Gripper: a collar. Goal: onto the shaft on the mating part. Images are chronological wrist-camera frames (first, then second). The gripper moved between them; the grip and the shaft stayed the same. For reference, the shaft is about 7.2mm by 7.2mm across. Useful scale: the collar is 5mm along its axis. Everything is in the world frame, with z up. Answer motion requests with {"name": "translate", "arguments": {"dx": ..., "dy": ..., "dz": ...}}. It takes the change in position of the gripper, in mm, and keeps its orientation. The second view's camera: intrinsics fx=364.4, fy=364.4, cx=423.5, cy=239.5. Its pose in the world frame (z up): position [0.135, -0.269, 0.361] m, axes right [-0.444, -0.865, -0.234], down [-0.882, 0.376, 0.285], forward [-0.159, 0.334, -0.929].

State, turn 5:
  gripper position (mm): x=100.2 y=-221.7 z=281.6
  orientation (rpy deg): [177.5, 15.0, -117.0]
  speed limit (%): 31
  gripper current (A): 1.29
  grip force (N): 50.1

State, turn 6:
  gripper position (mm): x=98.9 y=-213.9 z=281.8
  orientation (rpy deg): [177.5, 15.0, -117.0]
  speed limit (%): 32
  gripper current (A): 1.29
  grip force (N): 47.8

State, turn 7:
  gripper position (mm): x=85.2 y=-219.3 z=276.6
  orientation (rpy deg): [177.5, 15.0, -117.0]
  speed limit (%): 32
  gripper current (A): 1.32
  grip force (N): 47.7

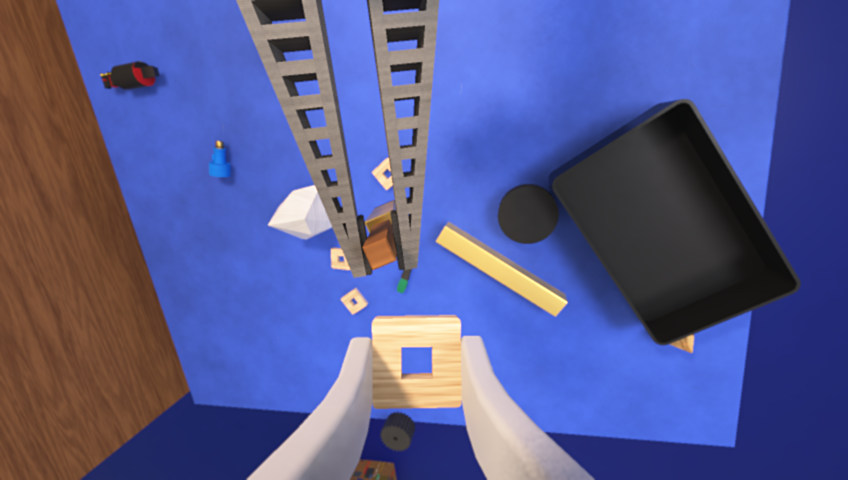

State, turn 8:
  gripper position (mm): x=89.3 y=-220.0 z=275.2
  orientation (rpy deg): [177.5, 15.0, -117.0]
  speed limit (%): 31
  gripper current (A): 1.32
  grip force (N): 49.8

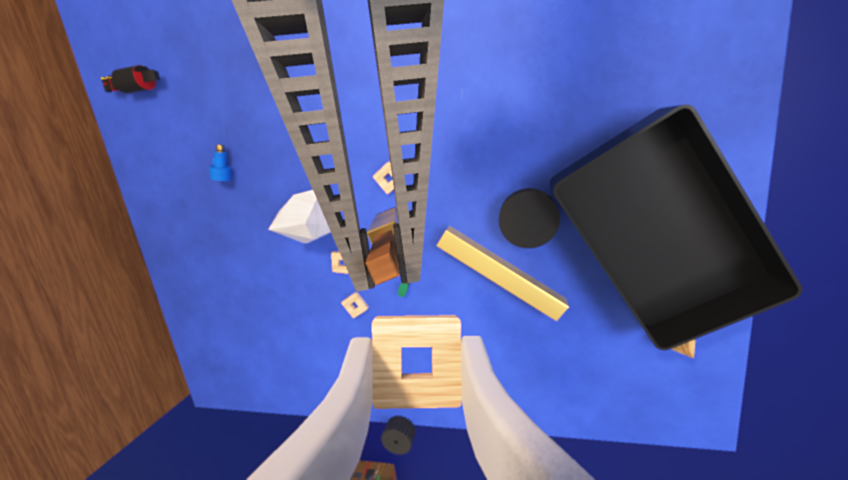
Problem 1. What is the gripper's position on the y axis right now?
-220.0

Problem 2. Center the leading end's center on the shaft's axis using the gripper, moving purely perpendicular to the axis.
{"name": "translate", "arguments": {"dx": 26.4, "dy": -2.8, "dz": -0.4}}

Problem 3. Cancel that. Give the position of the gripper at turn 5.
x=100.2 y=-221.7 z=281.6

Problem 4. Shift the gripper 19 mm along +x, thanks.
{"name": "translate", "arguments": {"dx": 19.0, "dy": 0.0, "dz": 0.0}}
